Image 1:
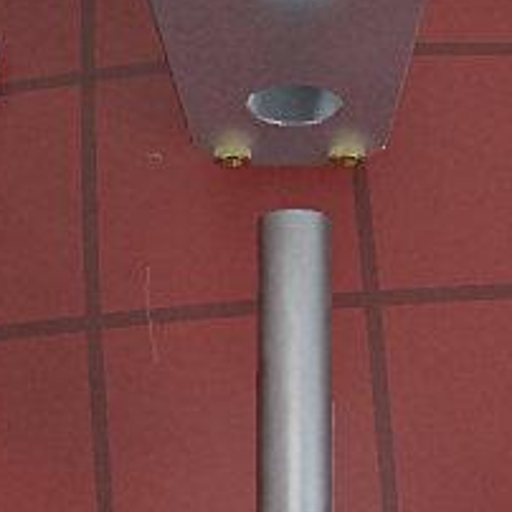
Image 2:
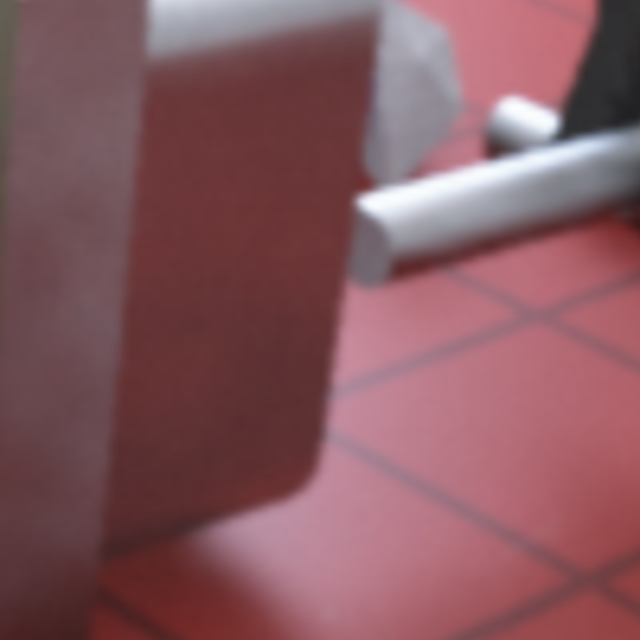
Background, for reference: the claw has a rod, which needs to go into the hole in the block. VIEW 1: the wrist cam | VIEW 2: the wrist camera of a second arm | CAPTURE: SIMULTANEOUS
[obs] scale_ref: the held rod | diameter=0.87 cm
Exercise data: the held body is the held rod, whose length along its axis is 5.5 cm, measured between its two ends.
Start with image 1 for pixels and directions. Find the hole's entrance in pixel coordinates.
(294, 106)

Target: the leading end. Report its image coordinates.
(294, 221)

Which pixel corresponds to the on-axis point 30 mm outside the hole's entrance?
(294, 342)

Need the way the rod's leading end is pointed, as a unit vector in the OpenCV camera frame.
[0.00, -1.00, 0.02]

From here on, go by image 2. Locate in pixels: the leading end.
(361, 246)

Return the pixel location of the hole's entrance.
(243, 278)

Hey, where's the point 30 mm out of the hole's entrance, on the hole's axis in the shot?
(469, 217)

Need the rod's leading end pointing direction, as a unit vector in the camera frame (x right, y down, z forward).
[-0.79, 0.25, -0.56]

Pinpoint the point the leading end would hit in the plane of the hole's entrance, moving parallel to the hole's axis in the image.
(243, 278)

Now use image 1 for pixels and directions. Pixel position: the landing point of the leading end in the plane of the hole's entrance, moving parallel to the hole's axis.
(294, 106)
